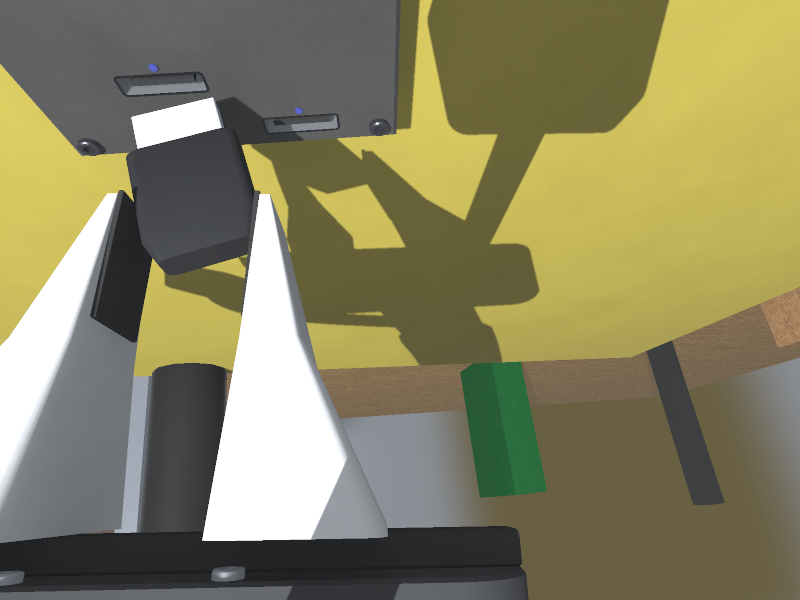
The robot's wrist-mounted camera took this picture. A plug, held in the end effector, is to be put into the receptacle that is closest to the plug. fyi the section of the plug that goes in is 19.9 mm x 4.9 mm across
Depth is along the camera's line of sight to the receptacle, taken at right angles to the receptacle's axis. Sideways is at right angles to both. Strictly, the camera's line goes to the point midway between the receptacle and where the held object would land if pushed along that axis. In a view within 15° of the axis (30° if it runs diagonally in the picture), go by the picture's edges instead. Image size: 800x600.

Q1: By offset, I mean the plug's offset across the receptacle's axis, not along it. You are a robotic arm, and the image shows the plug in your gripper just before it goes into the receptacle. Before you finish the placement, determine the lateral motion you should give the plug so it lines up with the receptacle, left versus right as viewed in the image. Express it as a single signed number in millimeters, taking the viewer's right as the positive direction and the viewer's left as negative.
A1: -3.6 mm
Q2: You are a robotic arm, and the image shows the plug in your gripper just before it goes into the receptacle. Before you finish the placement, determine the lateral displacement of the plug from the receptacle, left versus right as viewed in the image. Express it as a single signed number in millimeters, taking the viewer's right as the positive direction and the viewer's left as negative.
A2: +3.6 mm
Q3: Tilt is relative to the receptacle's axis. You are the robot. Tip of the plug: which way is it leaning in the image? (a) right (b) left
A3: b
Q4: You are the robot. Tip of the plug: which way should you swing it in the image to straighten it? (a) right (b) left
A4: a
